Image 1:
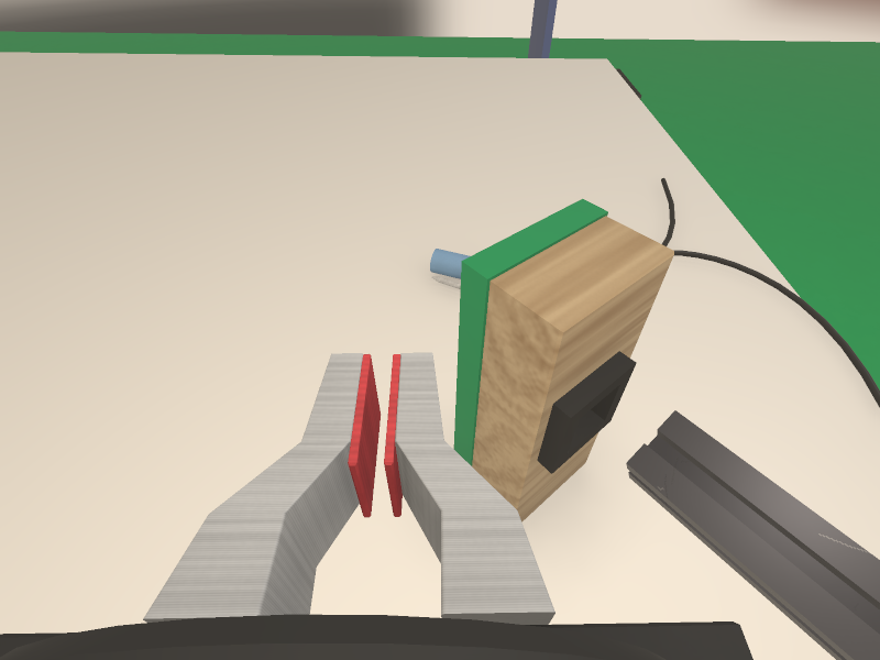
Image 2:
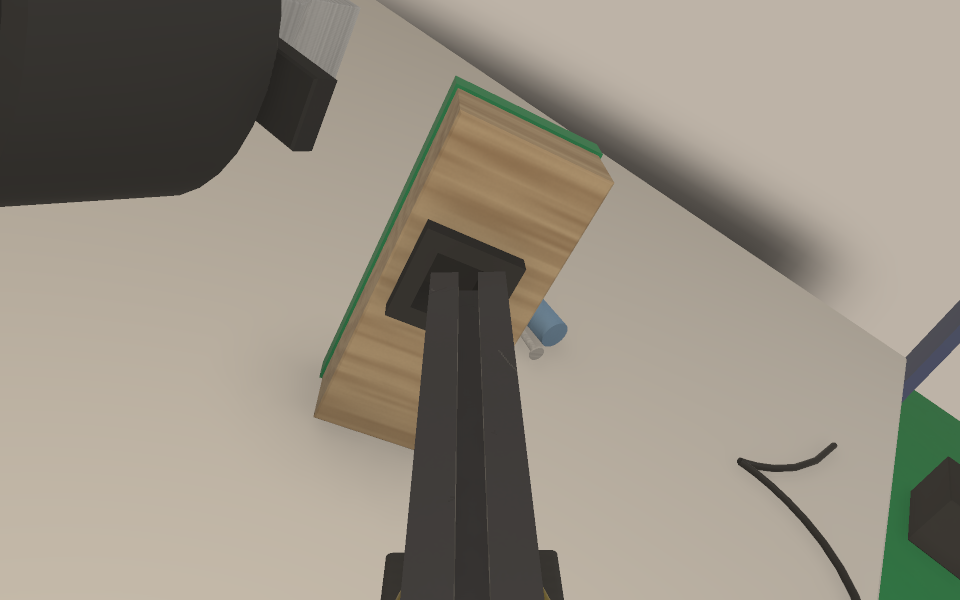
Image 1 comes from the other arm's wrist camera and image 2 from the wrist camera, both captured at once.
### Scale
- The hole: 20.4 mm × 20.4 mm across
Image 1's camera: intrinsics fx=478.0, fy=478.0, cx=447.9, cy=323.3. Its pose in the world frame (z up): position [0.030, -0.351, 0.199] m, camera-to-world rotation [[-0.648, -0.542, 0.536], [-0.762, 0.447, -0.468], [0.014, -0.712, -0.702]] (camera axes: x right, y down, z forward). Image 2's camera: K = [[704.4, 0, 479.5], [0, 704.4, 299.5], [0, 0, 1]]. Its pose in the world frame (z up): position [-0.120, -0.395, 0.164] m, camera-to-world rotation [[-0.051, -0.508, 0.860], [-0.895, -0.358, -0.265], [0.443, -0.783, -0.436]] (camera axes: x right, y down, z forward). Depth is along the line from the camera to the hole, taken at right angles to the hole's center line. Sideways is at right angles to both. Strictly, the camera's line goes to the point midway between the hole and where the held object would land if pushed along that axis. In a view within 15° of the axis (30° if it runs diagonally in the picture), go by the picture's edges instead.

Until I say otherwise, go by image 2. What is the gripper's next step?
Tilt the gripped part's rear end 2° away from the camera, pivoting on its tip. Twist it 26° clockwise, as seen from its rear end. Shift the gripped part 4 mm left and 7 mm away from the camera. Then guide it straight in.
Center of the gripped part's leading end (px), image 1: (651, 445)
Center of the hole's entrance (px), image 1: (593, 419)
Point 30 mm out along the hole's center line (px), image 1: (677, 487)
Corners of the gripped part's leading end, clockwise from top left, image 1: (675, 410), (673, 430), (629, 477), (626, 463)
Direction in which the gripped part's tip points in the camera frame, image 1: [-0.61, -0.54, 0.57]
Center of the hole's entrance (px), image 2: (454, 292)
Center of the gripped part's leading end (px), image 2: (468, 304)
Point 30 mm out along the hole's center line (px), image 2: (456, 349)
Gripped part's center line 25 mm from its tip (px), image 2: (469, 353)
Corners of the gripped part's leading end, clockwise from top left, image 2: (430, 272), (505, 271), (504, 335), (433, 336)
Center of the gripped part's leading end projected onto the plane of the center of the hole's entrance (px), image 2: (466, 273)
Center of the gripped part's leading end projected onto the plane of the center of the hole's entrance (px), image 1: (599, 405)

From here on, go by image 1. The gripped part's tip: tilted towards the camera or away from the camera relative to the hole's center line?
Away
